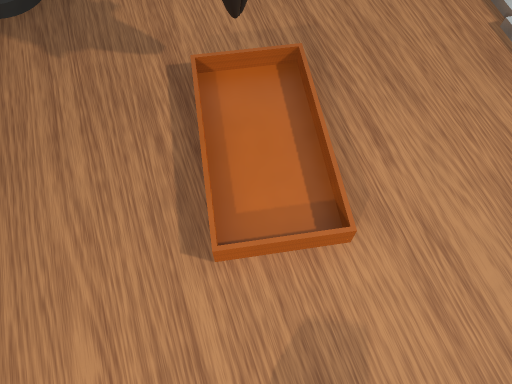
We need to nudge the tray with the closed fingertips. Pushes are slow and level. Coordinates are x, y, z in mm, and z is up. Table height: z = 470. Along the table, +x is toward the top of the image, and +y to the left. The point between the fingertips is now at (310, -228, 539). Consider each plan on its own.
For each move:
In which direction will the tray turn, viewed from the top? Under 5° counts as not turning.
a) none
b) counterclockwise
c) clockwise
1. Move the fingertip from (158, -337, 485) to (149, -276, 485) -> c
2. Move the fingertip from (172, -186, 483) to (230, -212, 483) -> c
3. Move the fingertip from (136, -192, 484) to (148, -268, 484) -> b
